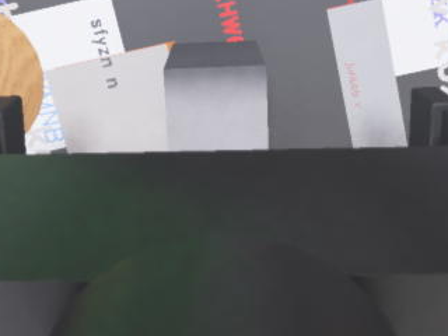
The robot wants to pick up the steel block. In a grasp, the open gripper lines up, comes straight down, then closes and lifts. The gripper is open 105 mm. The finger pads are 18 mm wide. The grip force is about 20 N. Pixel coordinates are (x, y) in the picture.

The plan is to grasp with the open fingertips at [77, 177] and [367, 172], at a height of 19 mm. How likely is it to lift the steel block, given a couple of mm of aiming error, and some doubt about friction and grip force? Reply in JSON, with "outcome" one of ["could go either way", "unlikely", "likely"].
{"outcome": "could go either way"}
